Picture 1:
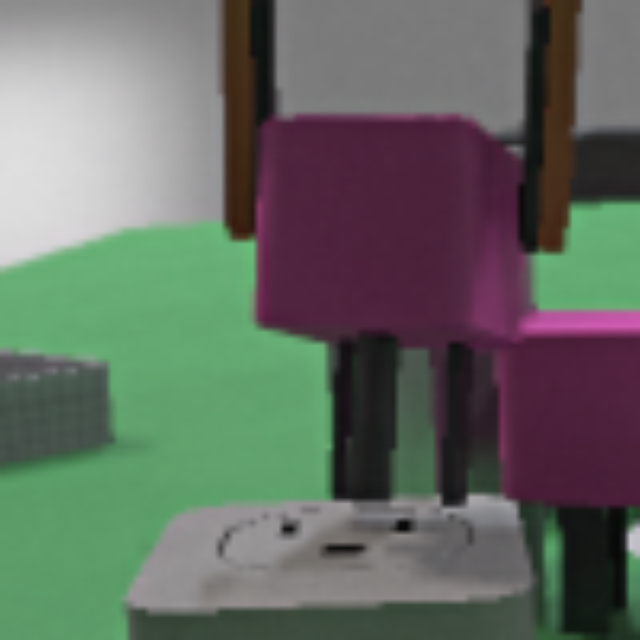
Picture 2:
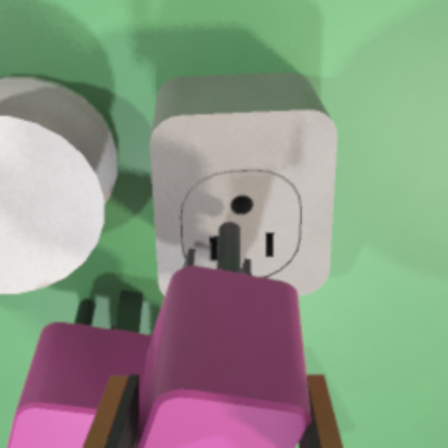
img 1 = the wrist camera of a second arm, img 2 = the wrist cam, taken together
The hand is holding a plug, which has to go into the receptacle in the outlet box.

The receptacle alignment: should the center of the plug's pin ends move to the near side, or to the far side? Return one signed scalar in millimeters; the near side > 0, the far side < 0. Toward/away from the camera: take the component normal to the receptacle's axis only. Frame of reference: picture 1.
2

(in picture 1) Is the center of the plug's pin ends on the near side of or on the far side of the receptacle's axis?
far side
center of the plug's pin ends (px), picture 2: (222, 246)

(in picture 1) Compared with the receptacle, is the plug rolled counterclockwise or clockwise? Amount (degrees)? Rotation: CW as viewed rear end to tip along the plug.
clockwise, 15°
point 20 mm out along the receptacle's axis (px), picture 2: (251, 293)
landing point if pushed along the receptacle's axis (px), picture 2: (221, 237)

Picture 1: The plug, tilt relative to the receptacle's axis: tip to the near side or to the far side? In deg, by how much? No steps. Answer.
near side, 11°

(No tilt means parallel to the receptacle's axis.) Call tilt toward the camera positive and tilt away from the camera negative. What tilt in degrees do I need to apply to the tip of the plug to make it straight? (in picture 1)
-11°
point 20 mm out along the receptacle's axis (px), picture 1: (333, 355)

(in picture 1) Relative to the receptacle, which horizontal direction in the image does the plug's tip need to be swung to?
Right
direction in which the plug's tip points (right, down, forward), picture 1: [-0.04, 0.99, 0.13]
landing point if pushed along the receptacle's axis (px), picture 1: (387, 531)
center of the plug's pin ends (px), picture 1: (385, 503)
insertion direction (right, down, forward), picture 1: [0.08, 0.95, 0.31]
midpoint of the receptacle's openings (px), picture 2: (241, 227)
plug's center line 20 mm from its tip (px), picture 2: (219, 332)
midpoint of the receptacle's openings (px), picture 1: (344, 537)

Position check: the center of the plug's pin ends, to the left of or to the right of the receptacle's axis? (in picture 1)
right

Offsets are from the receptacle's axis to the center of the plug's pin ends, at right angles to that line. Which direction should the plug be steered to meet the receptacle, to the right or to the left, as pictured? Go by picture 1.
It should be steered to the left.
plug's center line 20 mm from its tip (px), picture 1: (393, 321)

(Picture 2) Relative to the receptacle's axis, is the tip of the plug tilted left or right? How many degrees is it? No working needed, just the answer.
right, 6°

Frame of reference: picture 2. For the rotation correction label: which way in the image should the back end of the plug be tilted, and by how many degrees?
Right, 6°

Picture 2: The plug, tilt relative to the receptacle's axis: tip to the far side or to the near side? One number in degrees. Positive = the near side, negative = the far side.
11

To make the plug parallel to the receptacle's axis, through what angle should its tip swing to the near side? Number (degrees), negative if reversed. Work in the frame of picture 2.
-11
